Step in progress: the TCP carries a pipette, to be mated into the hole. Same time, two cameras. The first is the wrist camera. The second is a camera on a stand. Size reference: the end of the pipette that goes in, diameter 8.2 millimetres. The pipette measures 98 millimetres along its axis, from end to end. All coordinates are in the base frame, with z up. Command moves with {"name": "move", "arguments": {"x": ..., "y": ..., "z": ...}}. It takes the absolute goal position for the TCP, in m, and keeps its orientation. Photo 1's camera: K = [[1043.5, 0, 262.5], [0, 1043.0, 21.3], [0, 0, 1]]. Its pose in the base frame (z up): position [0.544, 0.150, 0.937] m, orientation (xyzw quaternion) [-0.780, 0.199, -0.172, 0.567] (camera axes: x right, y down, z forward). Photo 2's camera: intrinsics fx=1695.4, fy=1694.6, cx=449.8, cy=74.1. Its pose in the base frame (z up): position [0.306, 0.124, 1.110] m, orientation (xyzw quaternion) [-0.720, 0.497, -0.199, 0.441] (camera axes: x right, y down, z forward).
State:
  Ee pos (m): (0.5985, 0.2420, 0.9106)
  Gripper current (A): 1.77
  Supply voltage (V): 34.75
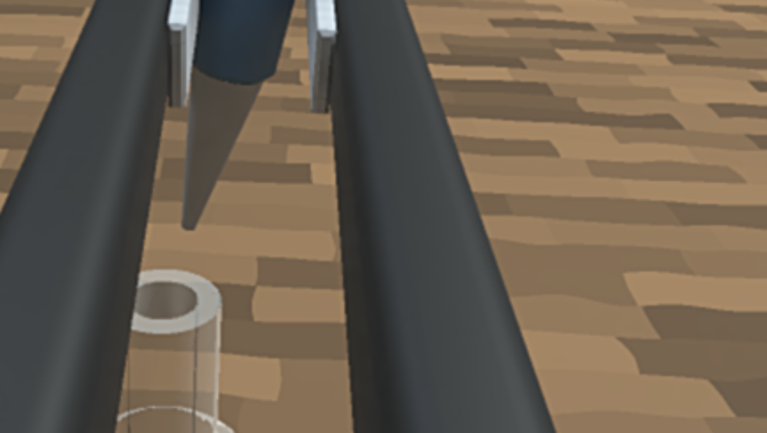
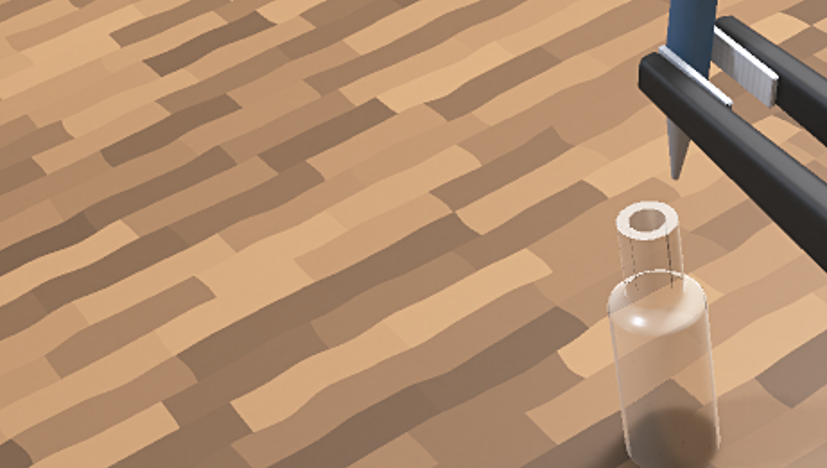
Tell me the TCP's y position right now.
0.2420
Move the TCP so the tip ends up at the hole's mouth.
{"name": "move", "arguments": {"x": 0.5996, "y": 0.2505, "z": 0.8960}}
